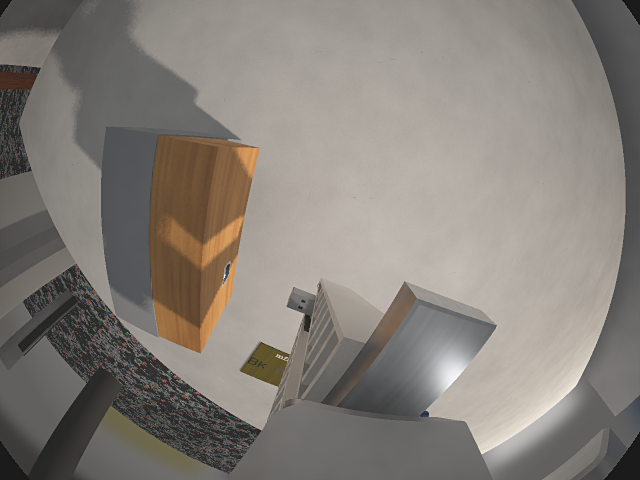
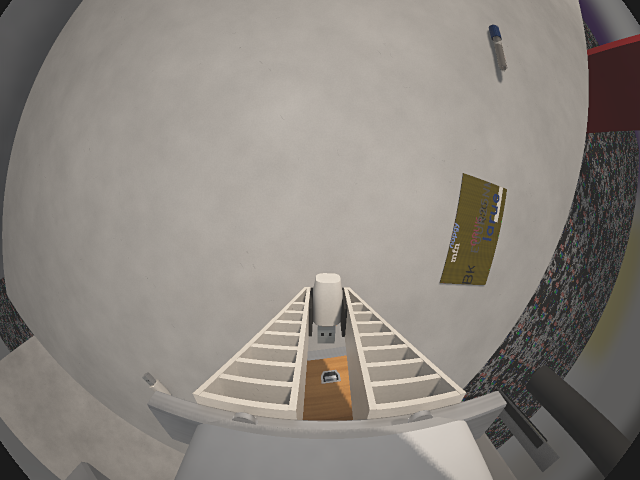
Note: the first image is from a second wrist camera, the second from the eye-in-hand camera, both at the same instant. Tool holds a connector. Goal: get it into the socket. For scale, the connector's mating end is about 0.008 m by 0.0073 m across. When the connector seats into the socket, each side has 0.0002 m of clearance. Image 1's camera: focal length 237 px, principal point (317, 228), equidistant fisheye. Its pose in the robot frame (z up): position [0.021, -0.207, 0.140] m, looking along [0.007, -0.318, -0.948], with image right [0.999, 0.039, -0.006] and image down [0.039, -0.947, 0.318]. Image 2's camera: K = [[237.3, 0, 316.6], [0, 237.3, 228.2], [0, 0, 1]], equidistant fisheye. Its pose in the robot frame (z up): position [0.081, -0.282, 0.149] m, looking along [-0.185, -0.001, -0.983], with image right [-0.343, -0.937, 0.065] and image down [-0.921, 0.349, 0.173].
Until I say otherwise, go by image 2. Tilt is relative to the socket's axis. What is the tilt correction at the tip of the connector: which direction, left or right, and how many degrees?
Right, 7°
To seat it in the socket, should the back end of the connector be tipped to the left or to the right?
left
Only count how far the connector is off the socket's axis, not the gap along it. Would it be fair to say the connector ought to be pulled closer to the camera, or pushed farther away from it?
pushed
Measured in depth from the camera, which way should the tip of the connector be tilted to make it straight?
Toward the camera
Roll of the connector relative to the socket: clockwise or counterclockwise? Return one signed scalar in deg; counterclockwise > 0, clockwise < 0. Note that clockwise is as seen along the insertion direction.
-5
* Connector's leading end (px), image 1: (290, 295)
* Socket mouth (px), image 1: (226, 272)
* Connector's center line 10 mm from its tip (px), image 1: (311, 303)
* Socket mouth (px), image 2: (330, 376)
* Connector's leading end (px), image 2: (325, 339)
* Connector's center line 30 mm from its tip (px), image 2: (327, 284)
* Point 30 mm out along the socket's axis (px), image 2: (325, 335)
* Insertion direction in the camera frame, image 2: [0.11, 0.98, 0.18]
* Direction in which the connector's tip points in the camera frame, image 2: [-0.01, 0.97, 0.22]
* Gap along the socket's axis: 31 mm
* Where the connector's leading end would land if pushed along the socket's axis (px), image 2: (330, 380)
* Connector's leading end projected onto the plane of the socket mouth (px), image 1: (223, 276)
